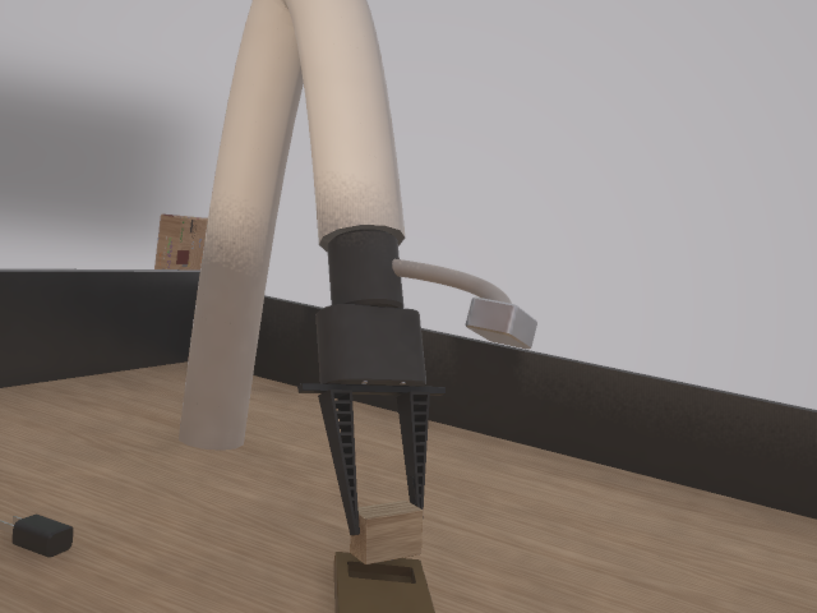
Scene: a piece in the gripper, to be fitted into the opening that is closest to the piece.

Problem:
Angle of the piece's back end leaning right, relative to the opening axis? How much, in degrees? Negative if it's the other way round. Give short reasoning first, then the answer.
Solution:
Bottom at [385, 553]
30 mm back along its center line: [387, 515]
If it were straight, that would be at [391, 515]
The difference has a component of 4.3 px left
At about 1.32 px/mm, that's 4.3 / 1.32 = 3.3 mm
Its back end leans asin(3.3 / 30) = 6° that way, so its bottom points right
So: -6
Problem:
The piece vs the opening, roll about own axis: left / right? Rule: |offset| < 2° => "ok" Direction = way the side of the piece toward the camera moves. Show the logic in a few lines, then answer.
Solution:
Across its bottom, its midline runs from [357, 558] to [412, 548]
Matched to the opening, that would run from [354, 553] to [416, 553]
So it's rolled about 24° right
So: Right
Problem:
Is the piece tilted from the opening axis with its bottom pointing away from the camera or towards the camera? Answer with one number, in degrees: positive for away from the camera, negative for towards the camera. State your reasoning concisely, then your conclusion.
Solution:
If it were straight, the piece would be seen about 68° from end-on
It's seen about 69° from end-on
Its back end leans 69 - 68 = 1° away from the camera, so its bottom points towards the camera
So: -1
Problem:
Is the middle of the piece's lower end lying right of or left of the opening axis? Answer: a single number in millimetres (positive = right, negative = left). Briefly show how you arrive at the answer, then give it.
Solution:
Bottom at [385, 553], opening at [381, 572]
Gap along the axis ≈ 11.0 mm
Pushed straight in, it lands at [383, 567]
Its miss has a component of 1.5 px right
Scale that way ≈ 1.32 px/mm
Offset = 1.5 / 1.32 = 1.1 mm
So: +1.1
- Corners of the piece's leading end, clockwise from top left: [350, 552], [404, 543], [420, 554], [365, 564]
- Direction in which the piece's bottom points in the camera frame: [-0.04, 0.99, 0.09]
